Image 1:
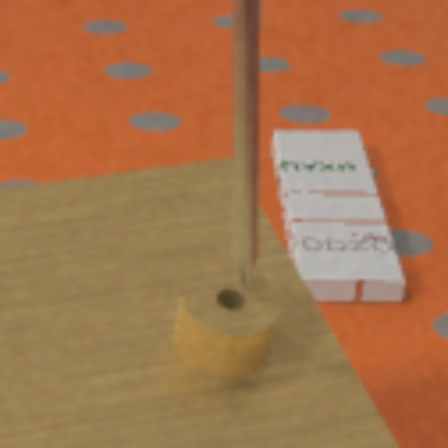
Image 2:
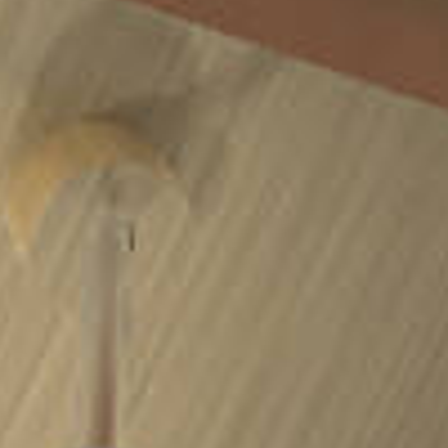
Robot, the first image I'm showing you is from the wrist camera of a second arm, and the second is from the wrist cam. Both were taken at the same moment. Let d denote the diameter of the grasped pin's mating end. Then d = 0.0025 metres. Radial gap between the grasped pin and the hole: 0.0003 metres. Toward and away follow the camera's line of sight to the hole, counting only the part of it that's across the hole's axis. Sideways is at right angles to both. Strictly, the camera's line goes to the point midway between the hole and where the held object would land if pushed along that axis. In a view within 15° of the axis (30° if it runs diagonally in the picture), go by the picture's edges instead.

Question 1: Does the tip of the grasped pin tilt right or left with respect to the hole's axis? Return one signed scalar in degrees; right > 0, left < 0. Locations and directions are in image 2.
14

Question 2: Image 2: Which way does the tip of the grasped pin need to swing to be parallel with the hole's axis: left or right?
left

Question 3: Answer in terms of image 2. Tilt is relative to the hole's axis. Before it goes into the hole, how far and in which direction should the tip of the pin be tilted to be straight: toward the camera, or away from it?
8° toward the camera

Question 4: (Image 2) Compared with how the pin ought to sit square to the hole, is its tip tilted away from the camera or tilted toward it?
Away from the camera

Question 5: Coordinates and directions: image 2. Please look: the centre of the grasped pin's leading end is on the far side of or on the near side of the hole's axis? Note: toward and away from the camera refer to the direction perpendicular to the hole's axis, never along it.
near side

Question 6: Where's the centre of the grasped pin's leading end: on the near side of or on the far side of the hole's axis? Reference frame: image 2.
near side

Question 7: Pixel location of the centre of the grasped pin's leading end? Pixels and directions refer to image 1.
[245, 288]

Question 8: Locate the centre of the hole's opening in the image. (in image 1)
[231, 299]

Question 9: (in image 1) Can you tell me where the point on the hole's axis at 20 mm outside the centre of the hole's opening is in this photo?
[273, 133]

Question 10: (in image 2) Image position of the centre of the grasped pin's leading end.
[110, 208]

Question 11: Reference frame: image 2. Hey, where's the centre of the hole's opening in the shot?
[110, 241]

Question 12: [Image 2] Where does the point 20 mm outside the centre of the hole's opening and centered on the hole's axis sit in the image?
[203, 402]

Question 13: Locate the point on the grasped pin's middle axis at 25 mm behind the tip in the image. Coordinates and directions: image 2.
[99, 417]

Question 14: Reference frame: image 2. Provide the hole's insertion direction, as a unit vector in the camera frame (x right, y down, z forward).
[-0.27, -0.40, 0.88]

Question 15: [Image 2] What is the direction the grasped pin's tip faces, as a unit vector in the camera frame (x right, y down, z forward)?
[0.00, -0.40, 0.92]

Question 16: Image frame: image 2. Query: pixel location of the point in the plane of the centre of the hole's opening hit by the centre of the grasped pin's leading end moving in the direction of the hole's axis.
[109, 207]

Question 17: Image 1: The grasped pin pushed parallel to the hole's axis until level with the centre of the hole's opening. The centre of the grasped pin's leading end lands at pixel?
[245, 289]
